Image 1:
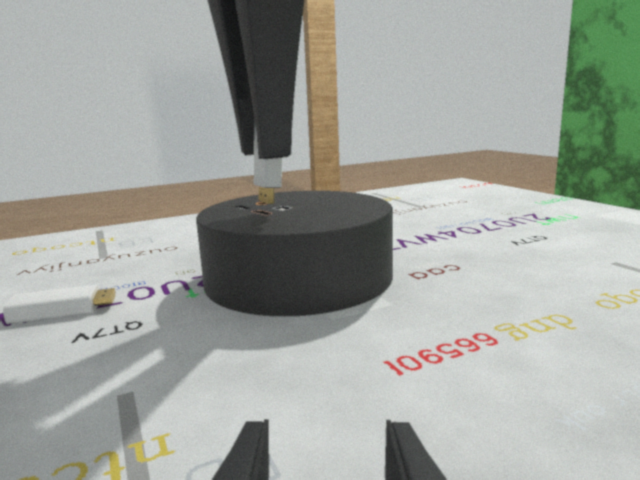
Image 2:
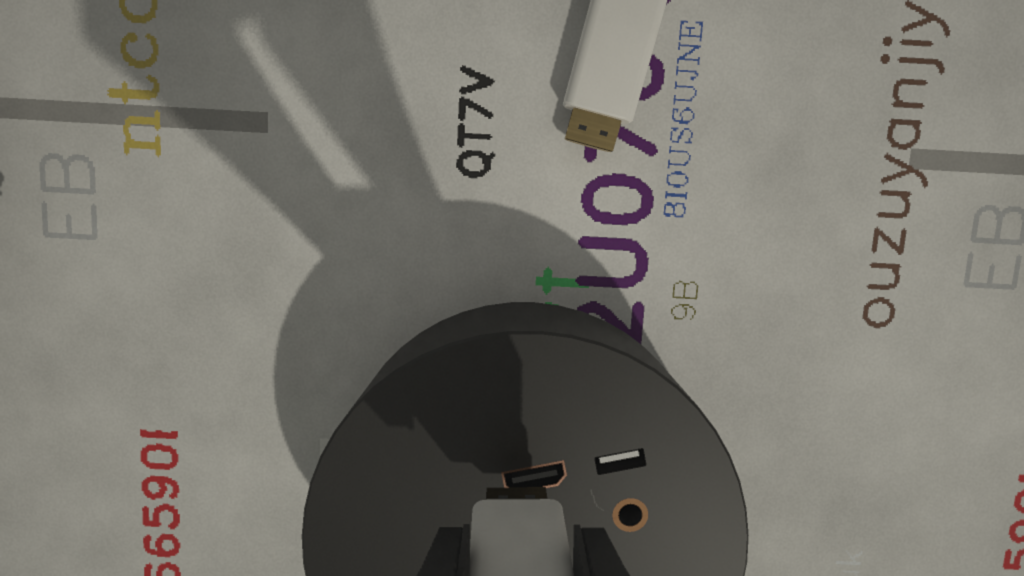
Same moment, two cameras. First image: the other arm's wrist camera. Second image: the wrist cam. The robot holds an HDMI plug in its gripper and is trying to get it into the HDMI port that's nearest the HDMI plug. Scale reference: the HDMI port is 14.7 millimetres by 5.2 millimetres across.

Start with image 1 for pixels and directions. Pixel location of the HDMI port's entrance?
(262, 212)
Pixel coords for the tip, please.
(267, 202)
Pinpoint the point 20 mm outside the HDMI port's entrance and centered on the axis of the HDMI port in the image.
(259, 177)
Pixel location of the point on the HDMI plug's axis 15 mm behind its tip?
(267, 175)
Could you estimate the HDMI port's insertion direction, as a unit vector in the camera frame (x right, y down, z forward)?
[0.04, 0.96, 0.28]
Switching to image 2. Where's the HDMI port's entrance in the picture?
(534, 478)
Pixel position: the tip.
(516, 495)
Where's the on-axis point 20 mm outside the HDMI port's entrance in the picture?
(538, 518)
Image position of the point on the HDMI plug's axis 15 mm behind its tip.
(518, 534)
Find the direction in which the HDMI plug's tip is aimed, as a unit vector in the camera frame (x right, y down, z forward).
[-0.03, -0.25, 0.97]
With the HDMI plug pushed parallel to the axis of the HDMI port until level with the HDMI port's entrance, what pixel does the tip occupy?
(515, 482)
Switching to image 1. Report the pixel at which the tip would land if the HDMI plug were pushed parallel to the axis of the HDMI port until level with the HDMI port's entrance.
(267, 213)
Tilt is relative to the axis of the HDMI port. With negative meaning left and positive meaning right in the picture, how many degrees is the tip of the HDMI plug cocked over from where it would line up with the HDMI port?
-5°
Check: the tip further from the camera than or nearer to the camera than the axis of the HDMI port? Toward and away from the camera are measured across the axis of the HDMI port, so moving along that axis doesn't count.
Nearer
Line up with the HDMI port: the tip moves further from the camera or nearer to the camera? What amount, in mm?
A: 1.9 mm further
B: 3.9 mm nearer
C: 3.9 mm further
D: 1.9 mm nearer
C
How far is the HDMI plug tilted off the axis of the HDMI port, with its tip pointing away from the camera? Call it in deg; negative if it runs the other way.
-4
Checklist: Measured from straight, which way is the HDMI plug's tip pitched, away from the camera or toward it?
The tip is pitched 4° toward the camera.
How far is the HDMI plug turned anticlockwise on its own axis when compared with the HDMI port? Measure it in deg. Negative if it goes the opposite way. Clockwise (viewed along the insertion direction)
-12
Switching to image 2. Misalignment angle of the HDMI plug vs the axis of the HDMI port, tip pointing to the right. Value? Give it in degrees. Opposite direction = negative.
-1
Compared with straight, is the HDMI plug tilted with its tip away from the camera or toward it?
It's tilted with its tip toward the camera.
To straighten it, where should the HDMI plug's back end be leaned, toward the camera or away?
It should be leaned toward the camera.
